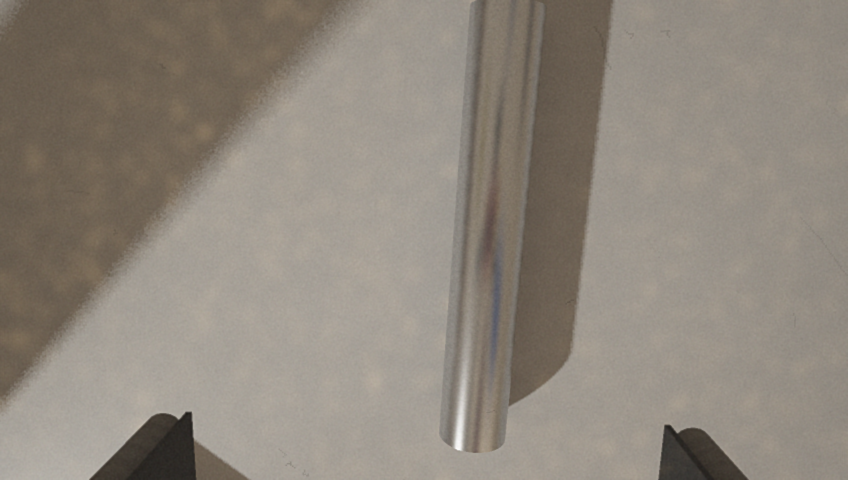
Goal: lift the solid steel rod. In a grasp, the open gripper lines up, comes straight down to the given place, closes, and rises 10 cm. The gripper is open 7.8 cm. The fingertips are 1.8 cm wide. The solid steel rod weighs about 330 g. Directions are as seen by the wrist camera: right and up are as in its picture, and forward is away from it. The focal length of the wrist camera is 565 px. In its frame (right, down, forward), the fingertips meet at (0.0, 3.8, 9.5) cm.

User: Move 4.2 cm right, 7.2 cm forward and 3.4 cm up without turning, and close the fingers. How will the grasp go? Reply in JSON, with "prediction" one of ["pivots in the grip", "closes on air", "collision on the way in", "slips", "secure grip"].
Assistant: {"prediction": "secure grip"}

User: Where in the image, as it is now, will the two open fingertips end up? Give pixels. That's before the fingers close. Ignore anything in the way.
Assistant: (436, 250) and (701, 257)

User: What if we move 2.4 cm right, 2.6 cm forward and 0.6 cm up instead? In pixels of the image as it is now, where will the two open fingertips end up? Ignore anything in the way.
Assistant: (357, 386) and (721, 396)
